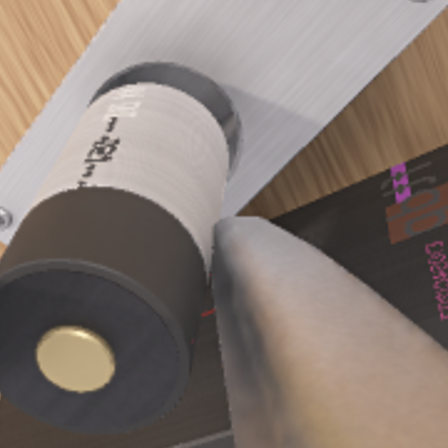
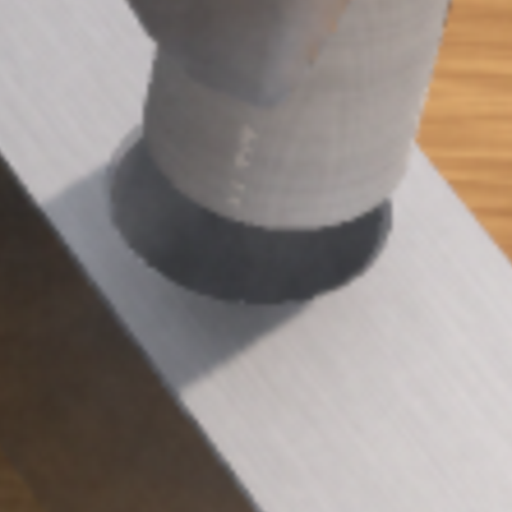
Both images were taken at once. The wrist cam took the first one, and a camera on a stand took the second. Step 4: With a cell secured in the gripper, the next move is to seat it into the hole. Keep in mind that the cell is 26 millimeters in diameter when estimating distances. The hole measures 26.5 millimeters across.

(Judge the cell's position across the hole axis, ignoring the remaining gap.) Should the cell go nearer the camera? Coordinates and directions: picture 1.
No
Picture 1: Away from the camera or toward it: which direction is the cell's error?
Toward the camera.
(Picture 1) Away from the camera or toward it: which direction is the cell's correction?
Away from the camera.
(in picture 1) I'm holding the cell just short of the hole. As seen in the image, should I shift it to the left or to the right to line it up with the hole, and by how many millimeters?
To the right, 0.9 mm
